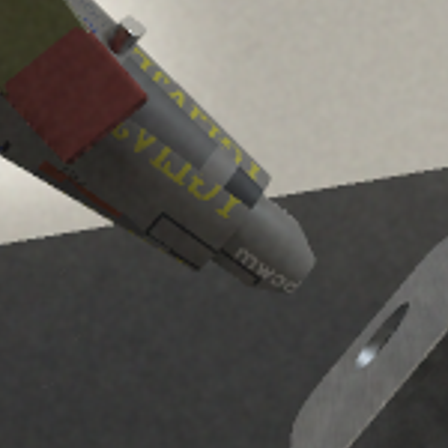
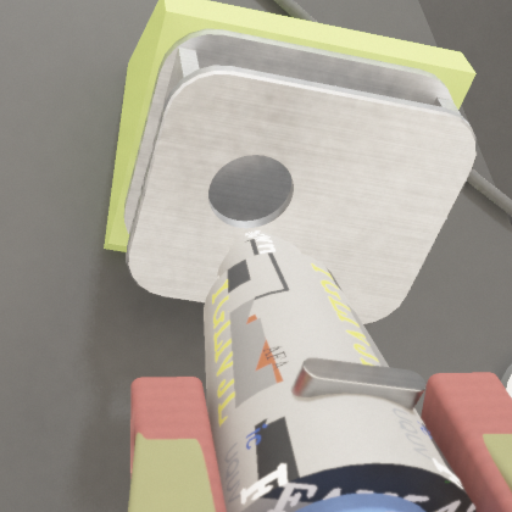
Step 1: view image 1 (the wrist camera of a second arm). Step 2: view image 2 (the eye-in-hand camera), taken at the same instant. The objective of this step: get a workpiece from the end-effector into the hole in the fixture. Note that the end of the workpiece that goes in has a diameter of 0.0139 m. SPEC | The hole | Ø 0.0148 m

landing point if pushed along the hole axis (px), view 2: [241, 194]
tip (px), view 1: [301, 276]
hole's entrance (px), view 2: [250, 192]

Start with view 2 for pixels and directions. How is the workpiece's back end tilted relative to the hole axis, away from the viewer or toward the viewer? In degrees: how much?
0.8° away

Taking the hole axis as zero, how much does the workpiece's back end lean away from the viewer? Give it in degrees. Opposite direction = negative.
+0.8
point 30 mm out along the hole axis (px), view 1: [239, 226]
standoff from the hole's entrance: 17 mm
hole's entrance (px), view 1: [381, 336]
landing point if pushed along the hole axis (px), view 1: [379, 336]
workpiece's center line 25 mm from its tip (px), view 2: [285, 354]
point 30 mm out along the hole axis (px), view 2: [276, 300]
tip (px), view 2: [254, 250]
